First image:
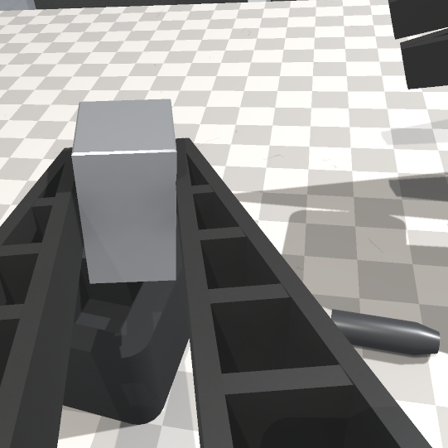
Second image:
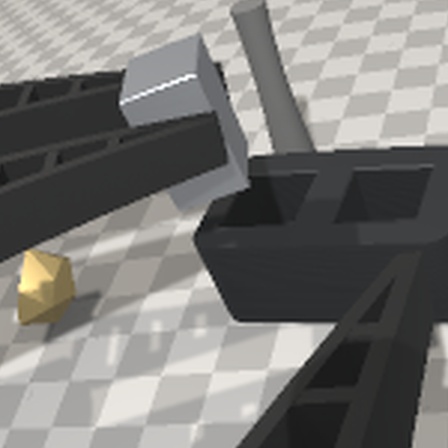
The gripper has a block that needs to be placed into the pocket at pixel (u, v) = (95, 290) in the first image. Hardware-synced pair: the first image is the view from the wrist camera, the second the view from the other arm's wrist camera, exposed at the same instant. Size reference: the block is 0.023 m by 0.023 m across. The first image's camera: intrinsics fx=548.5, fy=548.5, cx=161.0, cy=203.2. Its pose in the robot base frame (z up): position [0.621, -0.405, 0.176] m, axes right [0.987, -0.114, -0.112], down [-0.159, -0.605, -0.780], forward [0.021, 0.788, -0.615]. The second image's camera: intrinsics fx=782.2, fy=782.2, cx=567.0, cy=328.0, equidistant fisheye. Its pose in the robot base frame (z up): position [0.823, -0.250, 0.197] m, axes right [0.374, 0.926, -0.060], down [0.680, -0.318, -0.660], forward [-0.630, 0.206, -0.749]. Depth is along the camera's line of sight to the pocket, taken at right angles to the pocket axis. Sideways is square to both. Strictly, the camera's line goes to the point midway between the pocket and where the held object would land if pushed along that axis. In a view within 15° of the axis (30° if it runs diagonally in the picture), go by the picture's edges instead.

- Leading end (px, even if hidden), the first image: [132, 252]
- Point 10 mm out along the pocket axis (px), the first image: [89, 268]
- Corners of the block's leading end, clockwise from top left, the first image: [95, 227], [169, 224], [174, 280], [91, 283]
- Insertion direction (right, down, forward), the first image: [0.11, 0.78, 0.62]
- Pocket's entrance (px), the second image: [268, 197]
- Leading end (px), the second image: [214, 176]
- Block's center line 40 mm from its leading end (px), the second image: [163, 73]
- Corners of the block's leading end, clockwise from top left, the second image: [183, 165], [246, 142], [248, 187], [180, 211]
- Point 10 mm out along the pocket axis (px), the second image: [259, 174]
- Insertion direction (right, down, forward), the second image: [0.06, 0.66, 0.75]
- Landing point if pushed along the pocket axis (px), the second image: [239, 235]
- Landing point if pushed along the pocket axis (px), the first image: [144, 309]
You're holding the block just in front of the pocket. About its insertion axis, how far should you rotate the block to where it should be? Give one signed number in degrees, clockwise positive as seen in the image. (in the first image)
+22°
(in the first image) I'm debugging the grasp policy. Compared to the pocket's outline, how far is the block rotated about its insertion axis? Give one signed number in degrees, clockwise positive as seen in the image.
-22°
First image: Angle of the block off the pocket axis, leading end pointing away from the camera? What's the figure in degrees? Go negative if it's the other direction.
+3
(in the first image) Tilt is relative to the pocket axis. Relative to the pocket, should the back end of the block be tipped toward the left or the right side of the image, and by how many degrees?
Toward the left side, 5 degrees
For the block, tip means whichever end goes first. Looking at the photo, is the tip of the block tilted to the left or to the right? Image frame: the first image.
To the left.
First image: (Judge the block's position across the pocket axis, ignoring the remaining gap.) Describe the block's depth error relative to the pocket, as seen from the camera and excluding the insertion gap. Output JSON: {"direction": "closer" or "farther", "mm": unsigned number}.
{"direction": "closer", "mm": 13}
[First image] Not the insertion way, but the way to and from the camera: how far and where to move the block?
13 mm farther from the camera
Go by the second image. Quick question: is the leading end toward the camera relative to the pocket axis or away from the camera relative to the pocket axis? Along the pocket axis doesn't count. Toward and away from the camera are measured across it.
Toward
